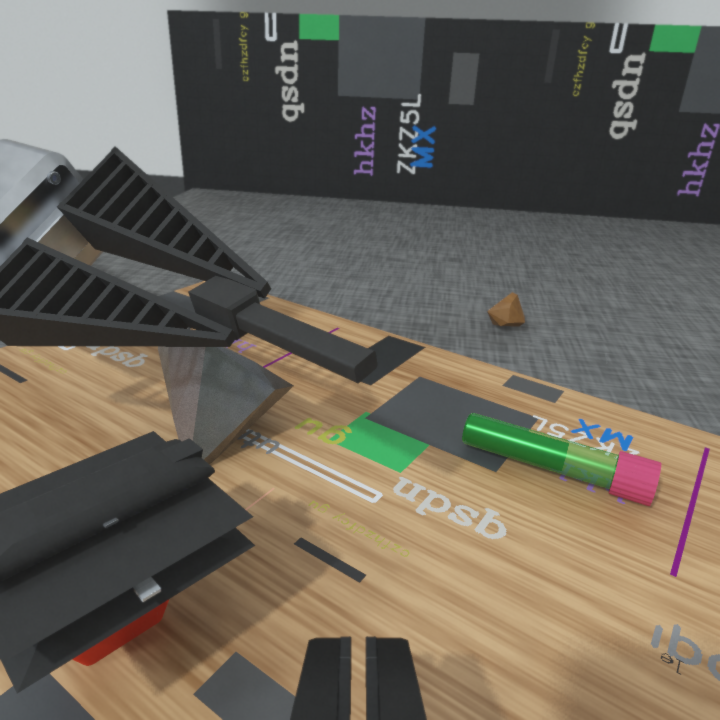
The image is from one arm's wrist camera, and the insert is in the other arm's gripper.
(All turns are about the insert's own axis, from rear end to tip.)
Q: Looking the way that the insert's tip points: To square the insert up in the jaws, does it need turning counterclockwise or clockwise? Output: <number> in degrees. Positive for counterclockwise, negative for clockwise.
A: -20
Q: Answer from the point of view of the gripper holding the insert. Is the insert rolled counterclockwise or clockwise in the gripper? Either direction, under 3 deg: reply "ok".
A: Counterclockwise
